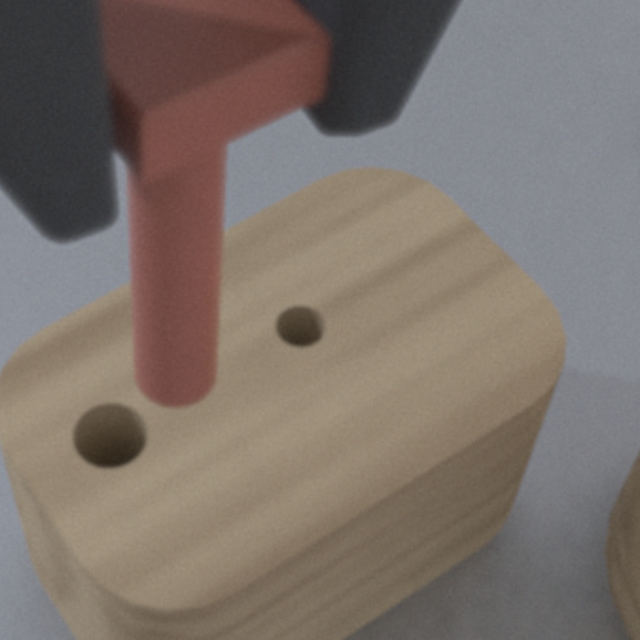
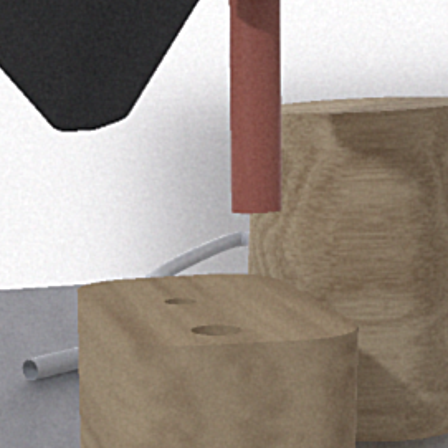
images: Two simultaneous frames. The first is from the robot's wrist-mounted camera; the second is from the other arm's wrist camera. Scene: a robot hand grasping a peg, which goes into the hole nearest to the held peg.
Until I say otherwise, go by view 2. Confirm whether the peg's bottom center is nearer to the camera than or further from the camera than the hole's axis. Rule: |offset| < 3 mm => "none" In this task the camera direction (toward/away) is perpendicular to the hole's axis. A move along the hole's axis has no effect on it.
Further
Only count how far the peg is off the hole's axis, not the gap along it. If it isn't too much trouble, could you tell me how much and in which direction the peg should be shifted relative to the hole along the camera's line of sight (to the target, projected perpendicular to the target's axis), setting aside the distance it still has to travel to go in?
5.2 mm toward the camera
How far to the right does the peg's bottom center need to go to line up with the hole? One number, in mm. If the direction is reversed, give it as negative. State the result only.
-5.3
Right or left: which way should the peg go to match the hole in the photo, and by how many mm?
Left, 5.3 mm
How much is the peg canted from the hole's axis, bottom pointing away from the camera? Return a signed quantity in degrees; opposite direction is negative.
-2
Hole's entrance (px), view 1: x=110, y=435
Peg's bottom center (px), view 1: x=175, y=372
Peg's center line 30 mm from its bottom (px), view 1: x=176, y=115
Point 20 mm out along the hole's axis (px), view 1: x=93, y=312
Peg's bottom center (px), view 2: x=256, y=211
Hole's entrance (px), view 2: x=216, y=330
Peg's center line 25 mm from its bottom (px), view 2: x=254, y=30
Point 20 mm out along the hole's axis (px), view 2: x=216, y=189
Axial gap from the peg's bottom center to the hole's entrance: 16.1 mm
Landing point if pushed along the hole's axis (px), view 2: x=255, y=322
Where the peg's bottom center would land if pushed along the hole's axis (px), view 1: x=181, y=467
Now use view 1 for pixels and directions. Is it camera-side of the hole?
Yes.
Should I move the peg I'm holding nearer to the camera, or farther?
I should move it farther.
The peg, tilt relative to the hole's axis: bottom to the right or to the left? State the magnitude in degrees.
Left, 2°
